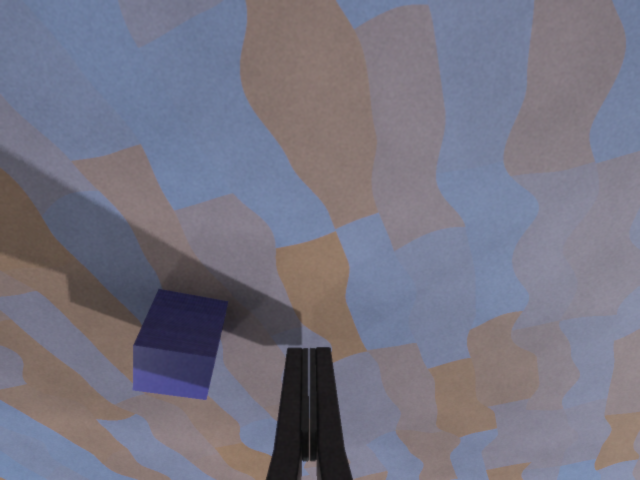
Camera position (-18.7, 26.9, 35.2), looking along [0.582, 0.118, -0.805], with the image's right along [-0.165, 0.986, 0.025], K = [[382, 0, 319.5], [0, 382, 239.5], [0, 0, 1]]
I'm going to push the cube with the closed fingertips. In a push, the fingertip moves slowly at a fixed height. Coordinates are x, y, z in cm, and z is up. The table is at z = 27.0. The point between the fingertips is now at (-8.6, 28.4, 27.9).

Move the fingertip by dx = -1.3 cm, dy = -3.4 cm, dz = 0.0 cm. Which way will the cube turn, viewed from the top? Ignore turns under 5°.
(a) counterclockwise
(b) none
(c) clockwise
a
